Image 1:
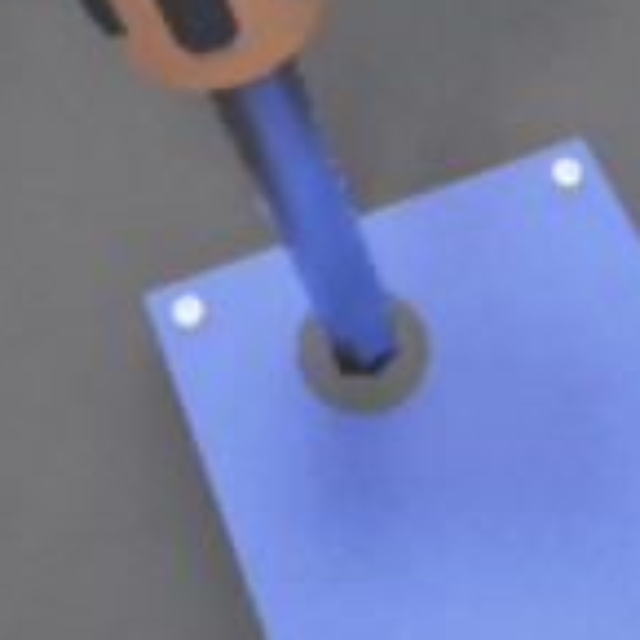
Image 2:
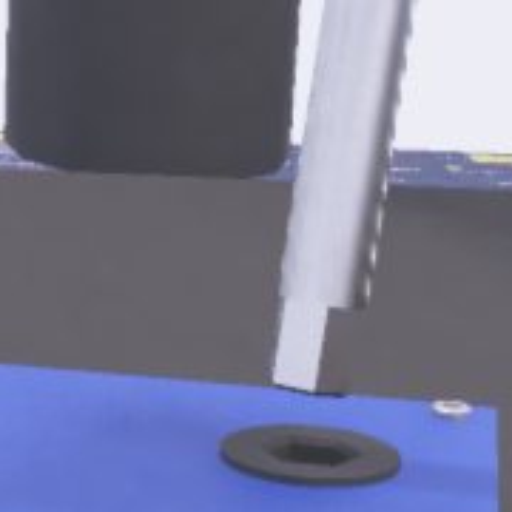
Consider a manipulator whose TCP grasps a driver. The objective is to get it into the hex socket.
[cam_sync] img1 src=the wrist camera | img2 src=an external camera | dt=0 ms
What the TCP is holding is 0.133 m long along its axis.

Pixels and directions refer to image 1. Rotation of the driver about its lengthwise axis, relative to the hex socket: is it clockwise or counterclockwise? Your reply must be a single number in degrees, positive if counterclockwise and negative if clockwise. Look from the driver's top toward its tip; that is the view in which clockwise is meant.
-20
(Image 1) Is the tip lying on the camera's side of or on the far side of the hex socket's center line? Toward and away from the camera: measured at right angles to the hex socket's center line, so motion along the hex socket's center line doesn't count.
Camera's side
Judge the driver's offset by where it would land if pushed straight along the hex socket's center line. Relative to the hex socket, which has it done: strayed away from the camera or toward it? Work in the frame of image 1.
toward
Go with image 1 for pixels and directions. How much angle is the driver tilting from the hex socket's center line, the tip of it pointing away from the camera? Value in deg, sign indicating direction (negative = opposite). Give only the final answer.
-1
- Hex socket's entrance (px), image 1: x=362, y=346
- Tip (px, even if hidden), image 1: x=363, y=334
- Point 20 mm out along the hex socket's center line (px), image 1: x=362, y=292
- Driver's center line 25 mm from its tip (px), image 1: x=331, y=259
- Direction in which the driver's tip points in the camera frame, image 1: [0.20, 0.49, 0.85]
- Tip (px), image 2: x=307, y=390
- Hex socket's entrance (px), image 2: x=310, y=450
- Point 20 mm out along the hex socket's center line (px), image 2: x=324, y=275
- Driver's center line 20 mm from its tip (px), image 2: x=336, y=210
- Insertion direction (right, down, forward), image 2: [-0.08, 0.93, 0.36]
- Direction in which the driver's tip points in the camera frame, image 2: [-0.17, 0.96, 0.21]
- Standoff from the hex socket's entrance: 6.8 mm
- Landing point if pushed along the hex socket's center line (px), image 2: x=303, y=449
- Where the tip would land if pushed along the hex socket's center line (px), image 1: x=363, y=352
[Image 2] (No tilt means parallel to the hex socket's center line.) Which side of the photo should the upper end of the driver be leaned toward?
The left.
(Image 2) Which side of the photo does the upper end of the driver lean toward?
The right.
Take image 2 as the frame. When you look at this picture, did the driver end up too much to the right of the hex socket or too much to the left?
left
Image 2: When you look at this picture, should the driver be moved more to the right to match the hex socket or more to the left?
right
